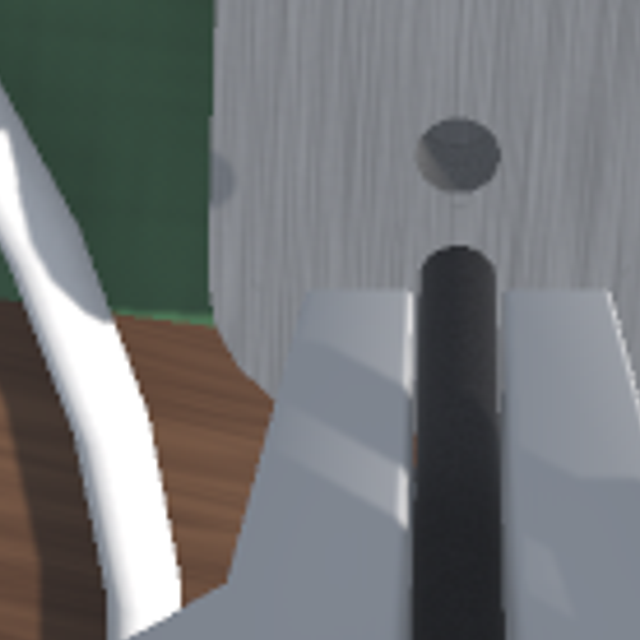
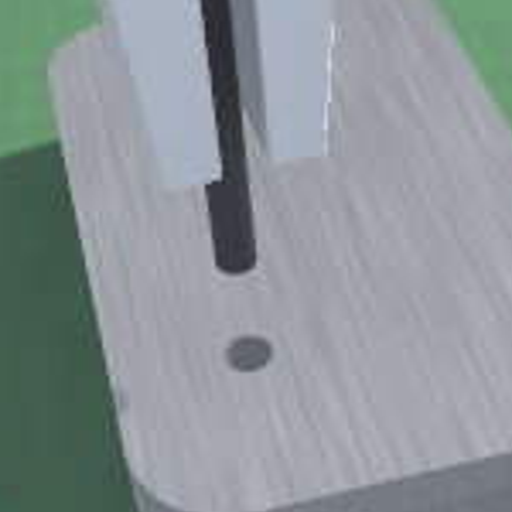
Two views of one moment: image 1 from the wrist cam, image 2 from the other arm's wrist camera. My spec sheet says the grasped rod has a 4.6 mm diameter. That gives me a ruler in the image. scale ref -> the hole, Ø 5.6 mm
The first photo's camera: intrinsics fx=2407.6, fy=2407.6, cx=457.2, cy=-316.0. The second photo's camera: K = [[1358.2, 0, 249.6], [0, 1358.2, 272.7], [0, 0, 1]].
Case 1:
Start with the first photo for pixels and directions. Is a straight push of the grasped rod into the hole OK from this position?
Yes. It's lined up and straight, so guide it straight in.
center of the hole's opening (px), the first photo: x=457, y=156
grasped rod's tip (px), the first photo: x=457, y=279
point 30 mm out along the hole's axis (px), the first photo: x=457, y=440
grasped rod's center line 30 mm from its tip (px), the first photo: x=457, y=628
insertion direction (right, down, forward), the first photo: [0.00, -0.33, 0.95]
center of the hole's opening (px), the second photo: x=248, y=353
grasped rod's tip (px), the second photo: x=236, y=259
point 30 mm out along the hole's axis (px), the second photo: x=223, y=153
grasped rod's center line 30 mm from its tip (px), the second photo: x=207, y=27
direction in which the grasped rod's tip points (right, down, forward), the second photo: [0.08, 0.71, 0.70]
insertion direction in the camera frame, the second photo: [0.08, 0.71, 0.70]
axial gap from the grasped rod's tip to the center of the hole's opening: 14.9 mm
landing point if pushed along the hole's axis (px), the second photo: x=247, y=351
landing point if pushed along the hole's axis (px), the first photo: x=457, y=152
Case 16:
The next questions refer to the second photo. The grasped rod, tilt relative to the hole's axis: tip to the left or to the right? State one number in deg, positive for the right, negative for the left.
0
